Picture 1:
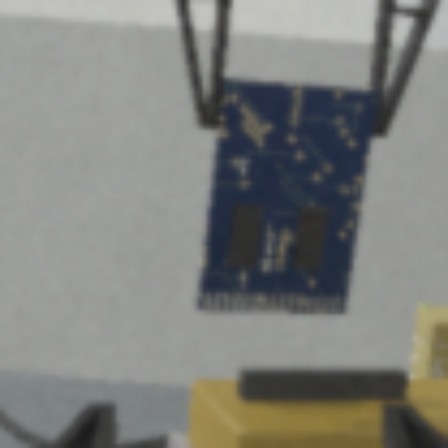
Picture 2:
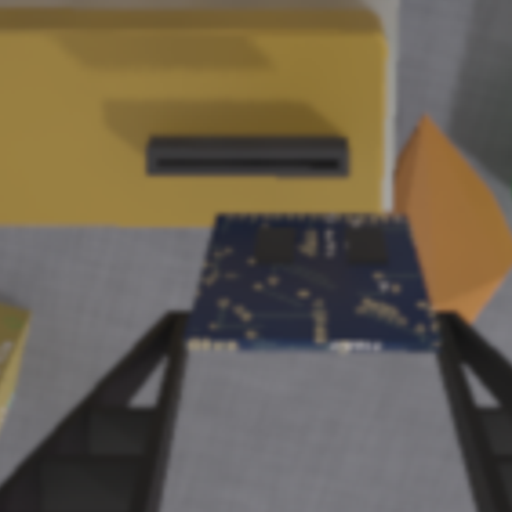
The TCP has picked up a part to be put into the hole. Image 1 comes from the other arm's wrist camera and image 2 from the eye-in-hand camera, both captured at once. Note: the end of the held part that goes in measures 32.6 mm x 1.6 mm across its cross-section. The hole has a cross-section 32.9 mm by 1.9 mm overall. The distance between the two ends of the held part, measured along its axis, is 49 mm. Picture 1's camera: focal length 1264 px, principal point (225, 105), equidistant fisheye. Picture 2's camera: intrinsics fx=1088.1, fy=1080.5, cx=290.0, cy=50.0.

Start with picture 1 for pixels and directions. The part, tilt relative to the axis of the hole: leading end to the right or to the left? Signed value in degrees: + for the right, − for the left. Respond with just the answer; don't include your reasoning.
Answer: -3
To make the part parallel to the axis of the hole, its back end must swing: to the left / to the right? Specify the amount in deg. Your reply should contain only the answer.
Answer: 3° left
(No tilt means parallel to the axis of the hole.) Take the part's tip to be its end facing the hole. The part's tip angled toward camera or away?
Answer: away
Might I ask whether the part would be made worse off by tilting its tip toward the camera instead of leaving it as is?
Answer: No
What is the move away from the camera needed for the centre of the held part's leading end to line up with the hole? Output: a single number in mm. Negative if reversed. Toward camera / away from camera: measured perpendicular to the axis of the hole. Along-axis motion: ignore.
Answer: -1
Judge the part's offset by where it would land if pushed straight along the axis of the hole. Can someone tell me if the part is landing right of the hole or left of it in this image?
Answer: It's landing left of it.
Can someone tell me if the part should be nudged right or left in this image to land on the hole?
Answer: It should be nudged right.
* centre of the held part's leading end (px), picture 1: (271, 312)
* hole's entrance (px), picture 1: (325, 371)
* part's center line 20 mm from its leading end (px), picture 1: (284, 220)
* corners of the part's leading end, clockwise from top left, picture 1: (195, 308), (342, 312), (345, 314), (197, 311)
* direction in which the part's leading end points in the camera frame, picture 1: [-0.12, 0.98, 0.17]
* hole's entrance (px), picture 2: (247, 163)
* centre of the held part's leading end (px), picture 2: (311, 217)
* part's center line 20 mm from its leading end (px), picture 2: (312, 261)
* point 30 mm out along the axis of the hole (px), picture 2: (237, 245)
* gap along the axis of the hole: 12 mm
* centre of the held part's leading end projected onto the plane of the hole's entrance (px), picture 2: (311, 187)
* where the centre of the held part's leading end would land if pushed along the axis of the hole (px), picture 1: (266, 365)
